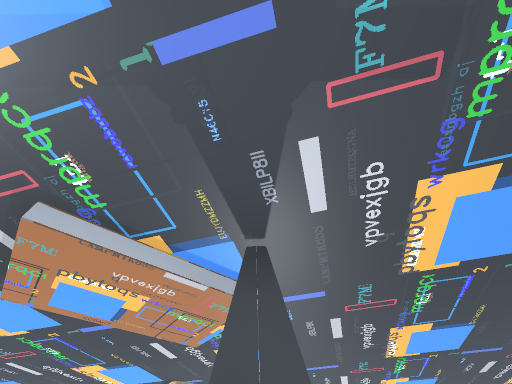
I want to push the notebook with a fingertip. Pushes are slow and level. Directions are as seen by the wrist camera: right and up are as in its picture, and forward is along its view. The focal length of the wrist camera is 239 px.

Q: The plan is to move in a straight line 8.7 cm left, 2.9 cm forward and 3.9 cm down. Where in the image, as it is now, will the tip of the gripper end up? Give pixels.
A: (128, 296)

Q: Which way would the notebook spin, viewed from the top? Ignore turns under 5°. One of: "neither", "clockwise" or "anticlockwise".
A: neither

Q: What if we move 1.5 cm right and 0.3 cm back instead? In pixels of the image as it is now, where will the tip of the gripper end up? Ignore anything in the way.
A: (283, 250)

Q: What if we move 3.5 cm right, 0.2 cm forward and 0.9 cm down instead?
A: (317, 264)
